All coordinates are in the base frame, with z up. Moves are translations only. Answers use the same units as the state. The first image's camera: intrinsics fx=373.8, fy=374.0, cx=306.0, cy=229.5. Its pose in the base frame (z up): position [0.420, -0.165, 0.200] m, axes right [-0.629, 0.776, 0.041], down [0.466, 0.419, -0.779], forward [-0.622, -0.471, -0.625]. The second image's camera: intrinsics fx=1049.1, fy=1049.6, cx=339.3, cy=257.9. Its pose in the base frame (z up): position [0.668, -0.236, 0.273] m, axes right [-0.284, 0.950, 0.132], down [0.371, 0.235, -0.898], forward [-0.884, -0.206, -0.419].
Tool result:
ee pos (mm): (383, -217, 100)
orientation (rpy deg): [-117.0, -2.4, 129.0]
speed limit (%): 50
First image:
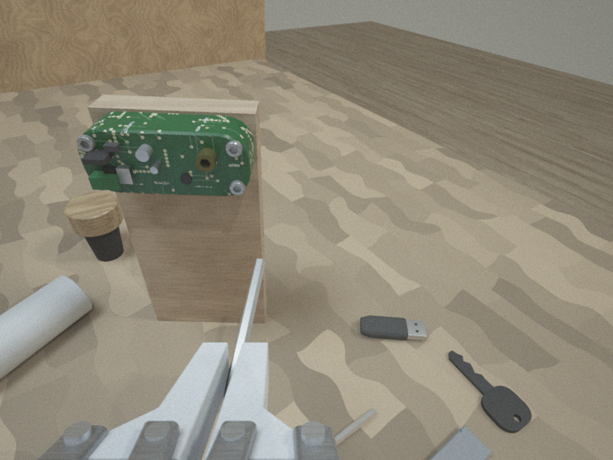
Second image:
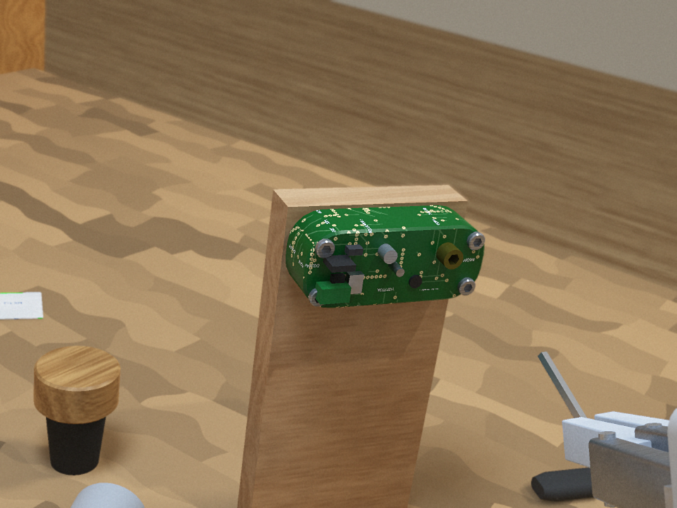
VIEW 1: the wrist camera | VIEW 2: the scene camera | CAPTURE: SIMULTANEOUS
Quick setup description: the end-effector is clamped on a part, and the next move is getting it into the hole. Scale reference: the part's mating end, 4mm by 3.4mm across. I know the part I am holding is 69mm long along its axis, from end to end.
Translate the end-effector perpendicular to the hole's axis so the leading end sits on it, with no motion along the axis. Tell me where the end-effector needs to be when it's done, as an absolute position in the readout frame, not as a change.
(397, -235, 123)
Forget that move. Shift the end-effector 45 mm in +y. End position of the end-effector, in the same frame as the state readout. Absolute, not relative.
(383, -172, 100)
